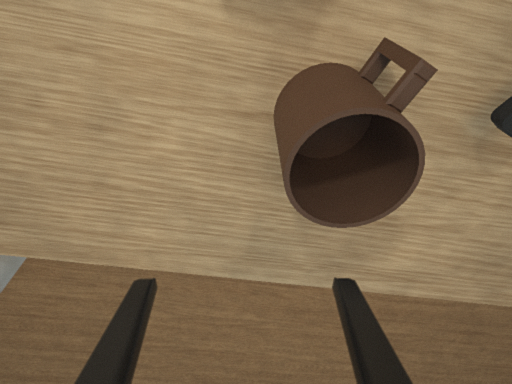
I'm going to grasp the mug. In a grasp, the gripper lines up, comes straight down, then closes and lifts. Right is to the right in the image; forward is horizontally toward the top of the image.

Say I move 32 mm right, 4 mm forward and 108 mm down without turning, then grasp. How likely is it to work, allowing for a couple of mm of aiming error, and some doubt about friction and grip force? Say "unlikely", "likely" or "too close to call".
likely
